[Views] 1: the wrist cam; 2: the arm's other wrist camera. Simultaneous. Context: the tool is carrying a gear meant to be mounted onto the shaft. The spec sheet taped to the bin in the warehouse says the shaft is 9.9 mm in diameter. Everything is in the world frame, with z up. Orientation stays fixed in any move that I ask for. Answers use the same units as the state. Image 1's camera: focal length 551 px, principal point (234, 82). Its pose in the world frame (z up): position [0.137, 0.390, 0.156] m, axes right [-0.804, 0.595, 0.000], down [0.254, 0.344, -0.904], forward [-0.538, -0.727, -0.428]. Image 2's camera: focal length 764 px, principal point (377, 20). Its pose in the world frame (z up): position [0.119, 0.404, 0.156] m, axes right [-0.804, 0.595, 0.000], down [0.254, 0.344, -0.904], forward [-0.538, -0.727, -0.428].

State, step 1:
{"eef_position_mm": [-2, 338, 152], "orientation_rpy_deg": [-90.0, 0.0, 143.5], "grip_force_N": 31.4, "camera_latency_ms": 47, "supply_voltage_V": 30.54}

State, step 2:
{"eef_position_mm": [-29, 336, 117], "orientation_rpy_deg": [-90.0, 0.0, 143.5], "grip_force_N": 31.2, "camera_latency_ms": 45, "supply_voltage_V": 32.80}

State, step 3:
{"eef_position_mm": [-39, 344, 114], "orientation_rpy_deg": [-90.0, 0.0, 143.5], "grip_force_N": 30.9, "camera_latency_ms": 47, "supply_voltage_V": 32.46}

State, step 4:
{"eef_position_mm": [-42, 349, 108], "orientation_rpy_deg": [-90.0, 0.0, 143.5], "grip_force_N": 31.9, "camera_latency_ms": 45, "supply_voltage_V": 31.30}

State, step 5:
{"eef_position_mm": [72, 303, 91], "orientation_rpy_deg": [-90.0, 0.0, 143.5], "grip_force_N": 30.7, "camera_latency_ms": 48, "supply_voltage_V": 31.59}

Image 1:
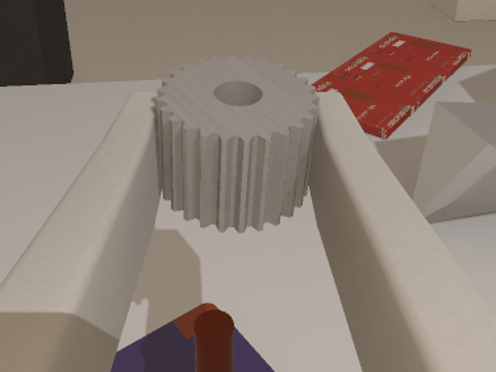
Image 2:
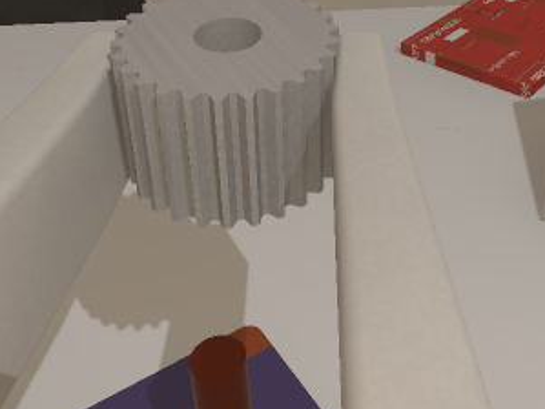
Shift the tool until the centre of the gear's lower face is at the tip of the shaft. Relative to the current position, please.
[9, 4, -38]

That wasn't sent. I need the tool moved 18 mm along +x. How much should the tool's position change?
[18, 0, 0]

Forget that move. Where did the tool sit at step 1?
[-2, 338, 152]
